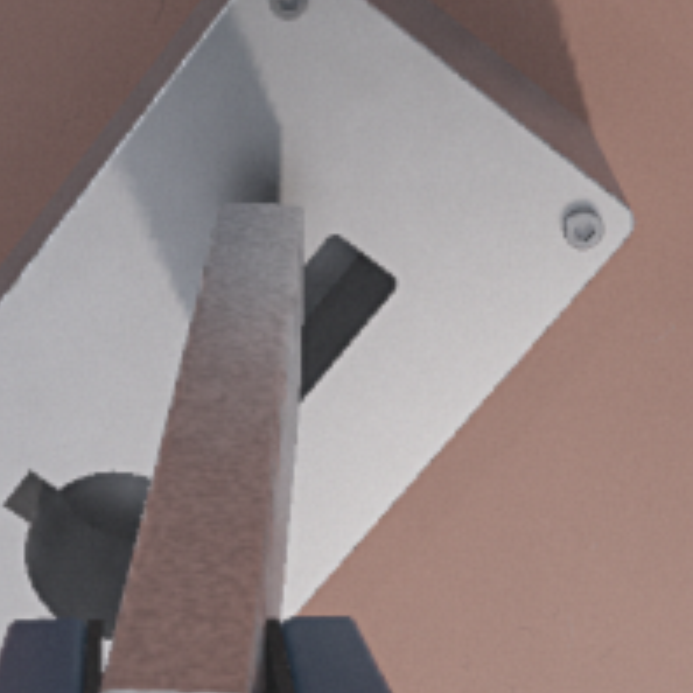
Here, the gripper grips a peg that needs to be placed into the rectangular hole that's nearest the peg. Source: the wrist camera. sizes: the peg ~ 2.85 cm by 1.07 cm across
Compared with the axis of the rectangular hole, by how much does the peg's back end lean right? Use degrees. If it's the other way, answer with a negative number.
-1.2

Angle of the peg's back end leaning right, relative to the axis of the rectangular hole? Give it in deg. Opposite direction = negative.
-1.2

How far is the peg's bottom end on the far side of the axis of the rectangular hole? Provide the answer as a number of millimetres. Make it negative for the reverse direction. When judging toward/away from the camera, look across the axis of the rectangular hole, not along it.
-6.4

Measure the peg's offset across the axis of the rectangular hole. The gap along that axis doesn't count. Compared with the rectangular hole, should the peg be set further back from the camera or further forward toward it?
Further back

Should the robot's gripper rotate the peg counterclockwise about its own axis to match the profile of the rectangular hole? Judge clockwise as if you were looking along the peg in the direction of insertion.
no

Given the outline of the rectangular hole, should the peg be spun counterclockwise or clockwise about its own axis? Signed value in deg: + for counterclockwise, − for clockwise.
-36.4

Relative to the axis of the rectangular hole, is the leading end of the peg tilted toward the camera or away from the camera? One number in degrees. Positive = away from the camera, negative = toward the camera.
-0.3

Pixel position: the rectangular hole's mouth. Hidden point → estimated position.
(297, 341)

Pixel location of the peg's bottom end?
(258, 314)

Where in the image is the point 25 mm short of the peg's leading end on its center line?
(247, 389)

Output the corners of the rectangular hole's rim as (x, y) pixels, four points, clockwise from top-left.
(333, 229), (402, 282), (263, 447), (195, 398)

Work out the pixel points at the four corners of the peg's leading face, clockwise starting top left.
(217, 201), (305, 204), (299, 422), (214, 419)

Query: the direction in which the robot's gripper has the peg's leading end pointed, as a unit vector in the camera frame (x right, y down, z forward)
[0.05, -0.39, 0.92]

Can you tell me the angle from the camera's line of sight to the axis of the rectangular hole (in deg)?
20.0

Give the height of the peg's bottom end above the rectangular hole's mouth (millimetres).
9.1

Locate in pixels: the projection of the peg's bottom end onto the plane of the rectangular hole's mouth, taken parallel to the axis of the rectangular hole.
(261, 291)

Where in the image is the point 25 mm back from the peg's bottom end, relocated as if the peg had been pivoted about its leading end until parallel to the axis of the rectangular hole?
(252, 388)
